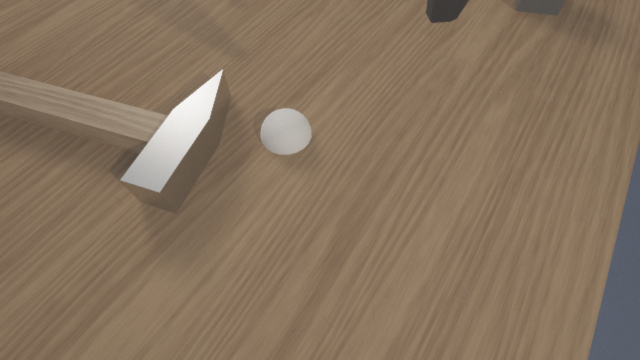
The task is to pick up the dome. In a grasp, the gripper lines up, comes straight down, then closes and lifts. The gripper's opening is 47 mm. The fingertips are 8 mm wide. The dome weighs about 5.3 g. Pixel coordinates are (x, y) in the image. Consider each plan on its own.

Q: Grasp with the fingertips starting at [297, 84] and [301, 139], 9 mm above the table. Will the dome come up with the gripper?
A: No.

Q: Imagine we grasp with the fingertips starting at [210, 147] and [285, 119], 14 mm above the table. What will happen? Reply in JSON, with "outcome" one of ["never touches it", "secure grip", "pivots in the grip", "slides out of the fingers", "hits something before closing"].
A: {"outcome": "hits something before closing"}

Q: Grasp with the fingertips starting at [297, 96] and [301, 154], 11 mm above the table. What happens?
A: It slips out of the fingers as they lift.

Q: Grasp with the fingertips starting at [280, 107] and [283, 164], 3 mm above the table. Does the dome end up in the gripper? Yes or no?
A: Yes
